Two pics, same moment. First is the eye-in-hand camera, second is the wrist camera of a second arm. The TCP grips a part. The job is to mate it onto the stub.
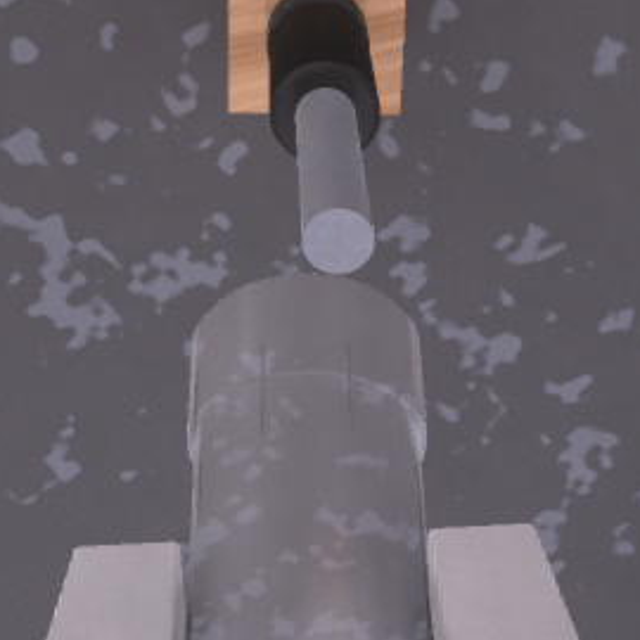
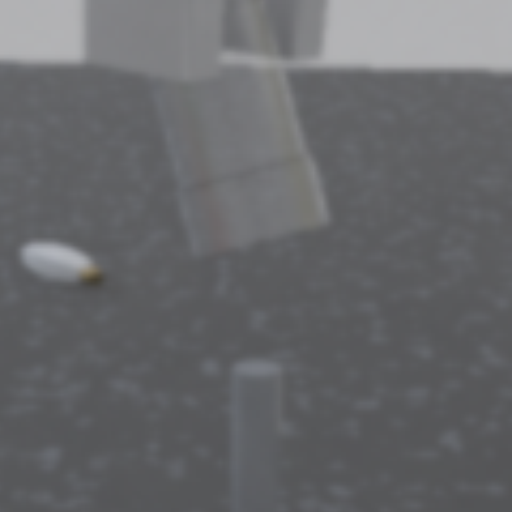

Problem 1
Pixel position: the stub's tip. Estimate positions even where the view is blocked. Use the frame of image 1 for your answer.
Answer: [338, 241]

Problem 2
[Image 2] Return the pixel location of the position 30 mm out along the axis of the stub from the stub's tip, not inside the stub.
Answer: [260, 111]

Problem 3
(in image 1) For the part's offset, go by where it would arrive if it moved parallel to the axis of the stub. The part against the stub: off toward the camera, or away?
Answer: away

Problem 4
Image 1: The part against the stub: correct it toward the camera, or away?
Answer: toward the camera

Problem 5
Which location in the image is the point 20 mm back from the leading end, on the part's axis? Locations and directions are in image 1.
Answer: [309, 599]

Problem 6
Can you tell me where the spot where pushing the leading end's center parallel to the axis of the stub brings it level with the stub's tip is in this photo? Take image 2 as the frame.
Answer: [262, 359]

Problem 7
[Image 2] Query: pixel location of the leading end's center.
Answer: [263, 244]

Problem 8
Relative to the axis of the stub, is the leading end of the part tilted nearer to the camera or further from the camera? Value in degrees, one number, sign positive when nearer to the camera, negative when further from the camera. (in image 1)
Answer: 21

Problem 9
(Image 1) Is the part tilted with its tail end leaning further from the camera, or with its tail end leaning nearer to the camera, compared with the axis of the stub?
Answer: Further

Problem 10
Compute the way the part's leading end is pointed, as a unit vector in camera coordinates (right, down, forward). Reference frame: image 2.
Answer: [0.27, 0.96, 0.06]

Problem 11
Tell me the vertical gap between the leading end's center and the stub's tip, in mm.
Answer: 14.1 mm

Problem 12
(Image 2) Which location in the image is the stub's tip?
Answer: [257, 367]

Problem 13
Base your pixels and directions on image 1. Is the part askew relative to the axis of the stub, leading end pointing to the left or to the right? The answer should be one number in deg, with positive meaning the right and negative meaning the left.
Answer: 2

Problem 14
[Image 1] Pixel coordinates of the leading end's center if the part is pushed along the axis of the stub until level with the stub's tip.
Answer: [301, 259]

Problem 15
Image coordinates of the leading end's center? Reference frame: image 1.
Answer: [305, 347]

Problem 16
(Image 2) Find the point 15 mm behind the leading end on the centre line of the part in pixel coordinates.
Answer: [228, 118]

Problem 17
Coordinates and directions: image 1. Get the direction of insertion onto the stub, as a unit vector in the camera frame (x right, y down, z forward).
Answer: [-0.02, -0.41, 0.91]

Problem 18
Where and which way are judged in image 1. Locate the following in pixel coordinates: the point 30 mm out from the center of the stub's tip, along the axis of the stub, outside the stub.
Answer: [360, 454]

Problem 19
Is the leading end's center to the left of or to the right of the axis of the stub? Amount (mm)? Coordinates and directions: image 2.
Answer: Right, 0.6 mm
